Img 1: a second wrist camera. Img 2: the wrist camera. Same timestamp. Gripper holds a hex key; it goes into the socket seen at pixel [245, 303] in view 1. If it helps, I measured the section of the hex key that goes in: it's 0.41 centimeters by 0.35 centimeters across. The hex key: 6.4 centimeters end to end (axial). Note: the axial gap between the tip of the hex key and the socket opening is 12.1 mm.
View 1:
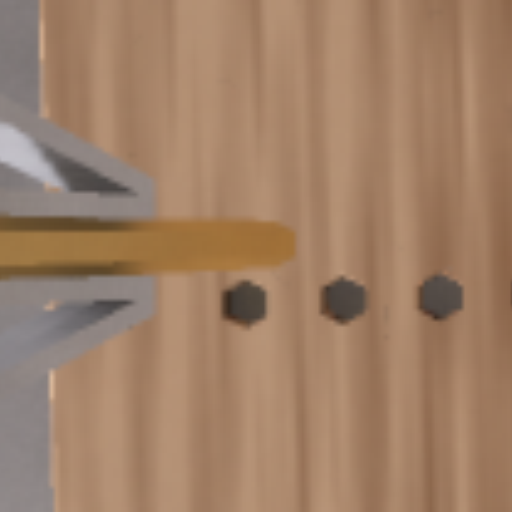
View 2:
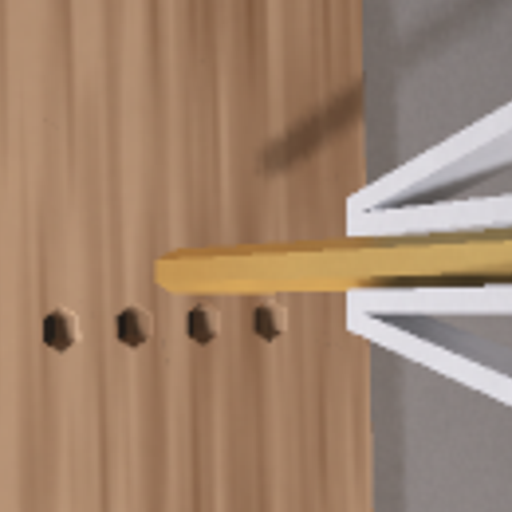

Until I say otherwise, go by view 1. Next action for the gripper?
Swing the hex key's rear end 9 deg to the right, pivoting on its leading end. Shift the hex key 4.4 mm to the left and 5.4 mm toward the bottom of the picture. Then guide it straight in.
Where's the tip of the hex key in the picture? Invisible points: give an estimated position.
[276, 244]
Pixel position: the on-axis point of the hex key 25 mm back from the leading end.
[169, 245]
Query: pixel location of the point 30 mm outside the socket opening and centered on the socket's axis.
[178, 315]
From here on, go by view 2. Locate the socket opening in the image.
[61, 329]
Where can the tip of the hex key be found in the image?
[172, 271]
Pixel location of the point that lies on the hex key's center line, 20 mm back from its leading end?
[284, 267]
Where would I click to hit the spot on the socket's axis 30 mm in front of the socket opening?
[256, 333]
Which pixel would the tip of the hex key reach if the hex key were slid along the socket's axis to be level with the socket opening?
[99, 273]
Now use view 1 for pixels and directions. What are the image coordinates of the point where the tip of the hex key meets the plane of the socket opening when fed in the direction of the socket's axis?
[297, 243]
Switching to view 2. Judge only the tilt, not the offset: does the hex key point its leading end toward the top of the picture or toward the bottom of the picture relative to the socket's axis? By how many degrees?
0 deg
